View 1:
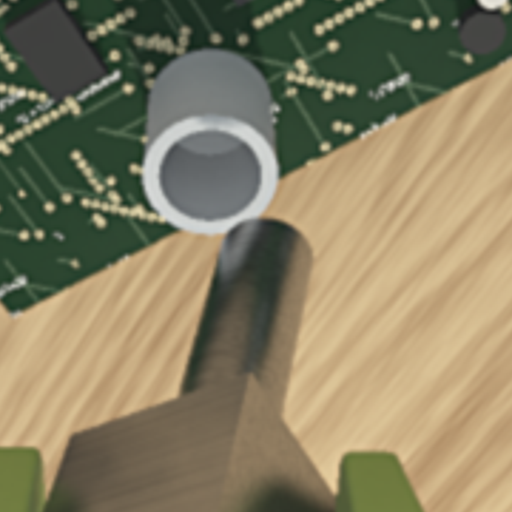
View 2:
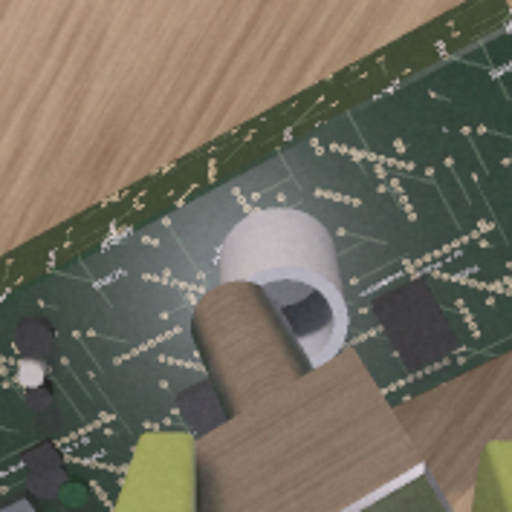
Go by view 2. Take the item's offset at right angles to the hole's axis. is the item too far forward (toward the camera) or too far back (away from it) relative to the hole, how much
too far forward, 5 mm
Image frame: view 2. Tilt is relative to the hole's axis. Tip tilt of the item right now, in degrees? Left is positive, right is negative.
+10°
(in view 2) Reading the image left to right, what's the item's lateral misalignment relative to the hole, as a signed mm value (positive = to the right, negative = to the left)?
-5 mm
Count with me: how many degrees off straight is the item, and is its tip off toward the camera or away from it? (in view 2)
2 degrees, away from the camera.
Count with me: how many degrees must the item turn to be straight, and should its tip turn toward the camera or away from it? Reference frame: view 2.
2 degrees, toward the camera.
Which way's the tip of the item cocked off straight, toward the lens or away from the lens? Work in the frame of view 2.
Away
